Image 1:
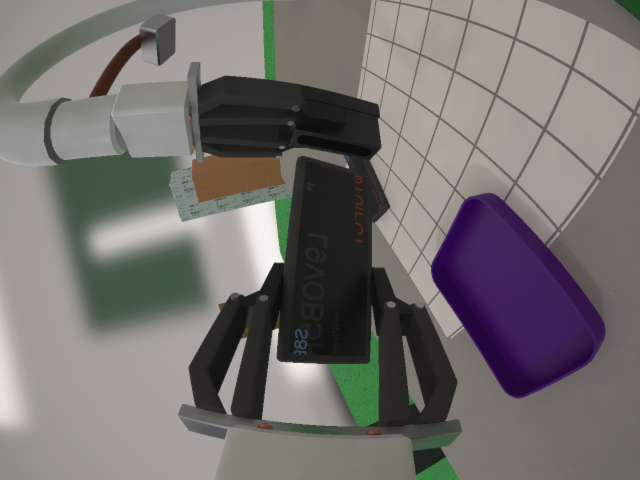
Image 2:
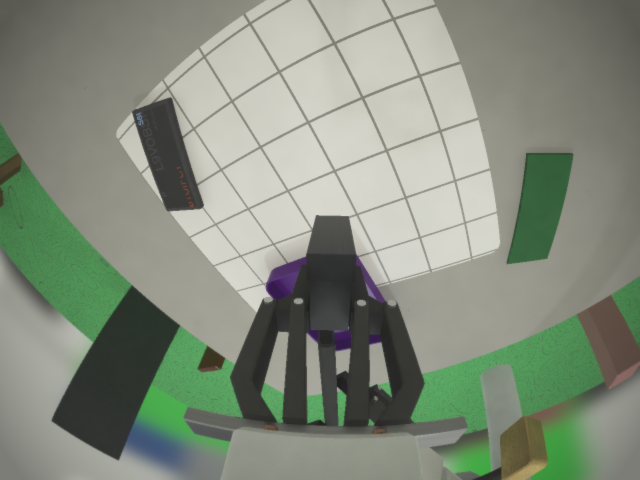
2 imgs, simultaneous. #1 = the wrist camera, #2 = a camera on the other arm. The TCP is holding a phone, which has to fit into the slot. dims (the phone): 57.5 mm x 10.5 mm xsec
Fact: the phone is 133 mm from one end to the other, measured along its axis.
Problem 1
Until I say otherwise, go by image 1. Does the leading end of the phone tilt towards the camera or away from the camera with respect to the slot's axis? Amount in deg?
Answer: Away, 6 degrees

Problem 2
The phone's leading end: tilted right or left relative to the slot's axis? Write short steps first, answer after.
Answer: Leading end at [334, 167]
50 mm back along its center line: [332, 230]
If it were straight, that would be at [336, 233]
The difference has a component of 3.7 px left
At about 1.52 px/mm, that's 3.7 / 1.52 = 2.4 mm
Its back end leans asin(2.4 / 50) = 3° that way, so its leading end points right
Answer: Right

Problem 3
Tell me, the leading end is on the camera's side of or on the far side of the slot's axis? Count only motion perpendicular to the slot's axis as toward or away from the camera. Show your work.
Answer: Image 1: leading end at [334, 167], slot at [335, 146]
Image 2: leading end at [325, 320], slot at [330, 298]
Let g be the gap along the axis, d the offset away from image 1's camera, and s the offset to the right in image 1
s ≈ -1.0 mm
In image 1 it looks 16.1 mm out along the axis: 0.82 g + 0.57 d = 16.1
In image 2 it looks -2.7 mm across the axis (right is positive): -0.93 d + 0.37 s = -2.7
Solving: g = 17.9 mm, d = 2.5 mm
Answer: Far side

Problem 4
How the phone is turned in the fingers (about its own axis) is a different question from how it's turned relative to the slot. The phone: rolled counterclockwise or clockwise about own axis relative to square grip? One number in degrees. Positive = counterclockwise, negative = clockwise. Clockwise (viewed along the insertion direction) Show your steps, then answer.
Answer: Across its leading end, its midline runs from [299, 158] to [367, 177]
Square in the fingers, that would run from [297, 166] to [372, 170]
So it's rolled about 22° clockwise
Answer: -22

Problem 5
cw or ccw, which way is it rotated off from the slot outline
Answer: cw

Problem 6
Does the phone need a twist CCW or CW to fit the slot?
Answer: It needs a 3° twist CCW.
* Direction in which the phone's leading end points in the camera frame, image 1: [0.06, -0.93, 0.36]
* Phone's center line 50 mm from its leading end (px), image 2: [328, 374]
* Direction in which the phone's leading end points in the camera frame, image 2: [-0.06, -0.96, -0.26]
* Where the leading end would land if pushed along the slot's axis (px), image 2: [325, 298]
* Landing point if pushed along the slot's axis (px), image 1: [334, 147]
